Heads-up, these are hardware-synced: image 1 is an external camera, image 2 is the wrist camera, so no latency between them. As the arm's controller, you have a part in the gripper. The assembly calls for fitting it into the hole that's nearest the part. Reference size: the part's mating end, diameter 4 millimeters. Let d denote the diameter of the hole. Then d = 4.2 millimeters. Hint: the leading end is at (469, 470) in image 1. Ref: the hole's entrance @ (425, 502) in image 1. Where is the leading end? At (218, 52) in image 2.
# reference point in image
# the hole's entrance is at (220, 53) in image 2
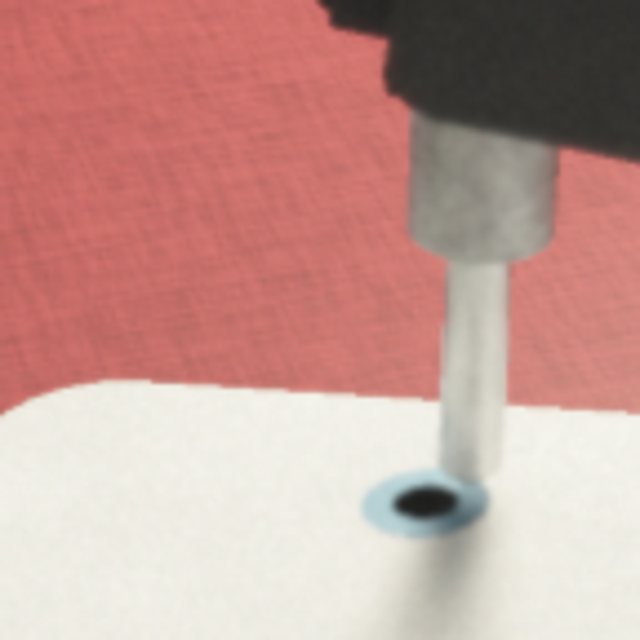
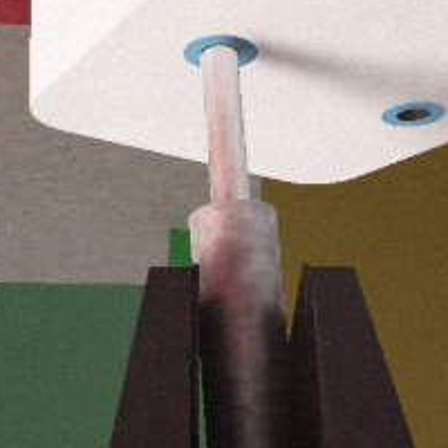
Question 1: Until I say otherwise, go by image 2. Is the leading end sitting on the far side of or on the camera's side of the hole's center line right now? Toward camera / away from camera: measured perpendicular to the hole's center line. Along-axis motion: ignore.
Camera's side
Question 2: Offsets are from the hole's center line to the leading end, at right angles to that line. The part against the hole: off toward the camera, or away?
toward the camera
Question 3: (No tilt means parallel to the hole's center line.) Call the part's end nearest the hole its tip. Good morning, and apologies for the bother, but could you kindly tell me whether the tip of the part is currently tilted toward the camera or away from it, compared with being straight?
Away
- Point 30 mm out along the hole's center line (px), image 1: (389, 74)
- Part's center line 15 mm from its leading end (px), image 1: (479, 269)
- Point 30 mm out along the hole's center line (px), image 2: (220, 327)
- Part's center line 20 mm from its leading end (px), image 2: (234, 234)
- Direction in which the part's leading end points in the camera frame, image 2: [-0.08, -0.98, 0.16]
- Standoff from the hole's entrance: 1.4 mm
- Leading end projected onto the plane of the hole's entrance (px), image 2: (218, 39)
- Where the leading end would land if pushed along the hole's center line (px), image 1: (470, 488)
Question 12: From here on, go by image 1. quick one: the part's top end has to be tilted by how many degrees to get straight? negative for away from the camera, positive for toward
-3°
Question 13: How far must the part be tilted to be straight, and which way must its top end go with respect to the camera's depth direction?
3 degrees, top end away from the camera
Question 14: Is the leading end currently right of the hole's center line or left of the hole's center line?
Right
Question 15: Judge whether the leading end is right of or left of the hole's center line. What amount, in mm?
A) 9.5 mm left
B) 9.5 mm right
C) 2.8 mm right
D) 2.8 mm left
C
